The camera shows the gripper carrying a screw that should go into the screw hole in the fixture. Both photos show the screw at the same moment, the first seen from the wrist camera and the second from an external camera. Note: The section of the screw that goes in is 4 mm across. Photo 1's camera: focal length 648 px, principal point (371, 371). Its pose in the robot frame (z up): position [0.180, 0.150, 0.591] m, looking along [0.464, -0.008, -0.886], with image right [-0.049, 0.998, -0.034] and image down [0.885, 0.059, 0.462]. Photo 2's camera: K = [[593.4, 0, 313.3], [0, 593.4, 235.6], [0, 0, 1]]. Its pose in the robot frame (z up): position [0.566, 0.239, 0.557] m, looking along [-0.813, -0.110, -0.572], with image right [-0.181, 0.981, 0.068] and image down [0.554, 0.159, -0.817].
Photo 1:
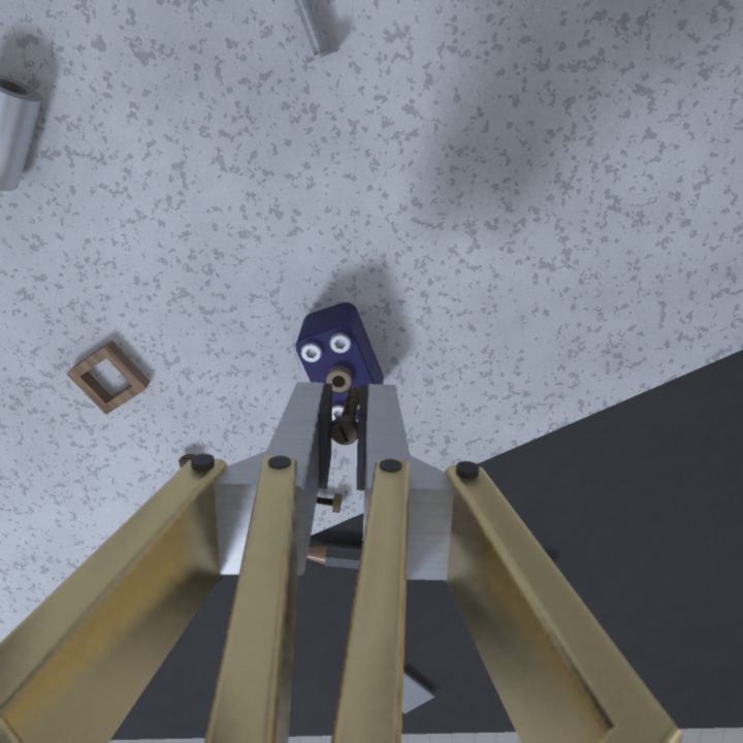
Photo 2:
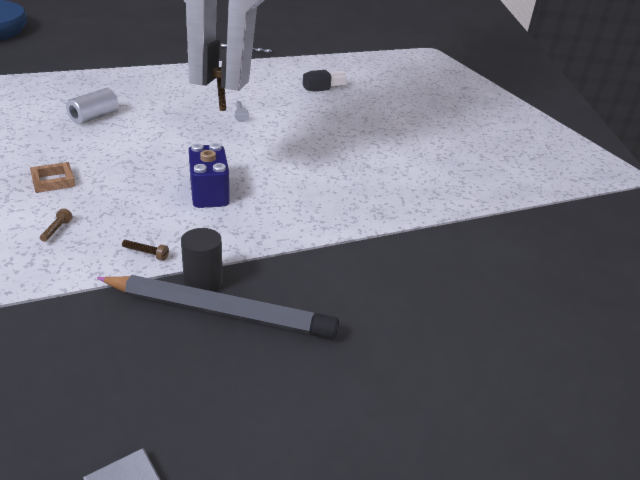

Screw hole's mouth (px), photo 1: (338, 381)
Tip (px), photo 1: (354, 392)
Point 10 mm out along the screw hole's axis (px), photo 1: (336, 396)
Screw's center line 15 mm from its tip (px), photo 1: (347, 419)
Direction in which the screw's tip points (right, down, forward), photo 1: [0.10, -0.45, 0.89]
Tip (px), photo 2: (223, 109)
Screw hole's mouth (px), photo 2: (208, 153)
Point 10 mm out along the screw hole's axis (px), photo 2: (207, 136)
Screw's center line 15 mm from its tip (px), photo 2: (220, 83)
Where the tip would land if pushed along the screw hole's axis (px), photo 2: (223, 147)
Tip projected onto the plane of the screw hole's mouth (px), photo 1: (358, 358)
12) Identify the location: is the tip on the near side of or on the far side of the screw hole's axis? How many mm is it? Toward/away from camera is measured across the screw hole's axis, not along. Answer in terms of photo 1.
10 mm to the near side
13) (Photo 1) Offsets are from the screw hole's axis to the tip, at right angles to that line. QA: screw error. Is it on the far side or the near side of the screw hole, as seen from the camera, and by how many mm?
Near side, 10 mm
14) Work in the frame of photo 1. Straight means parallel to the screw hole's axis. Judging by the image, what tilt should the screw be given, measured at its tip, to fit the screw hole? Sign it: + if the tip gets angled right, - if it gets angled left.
-4°
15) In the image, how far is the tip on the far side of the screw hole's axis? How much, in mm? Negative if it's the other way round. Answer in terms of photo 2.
7
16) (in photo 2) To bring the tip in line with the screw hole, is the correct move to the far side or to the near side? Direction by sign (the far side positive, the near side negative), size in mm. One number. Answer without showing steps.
-7
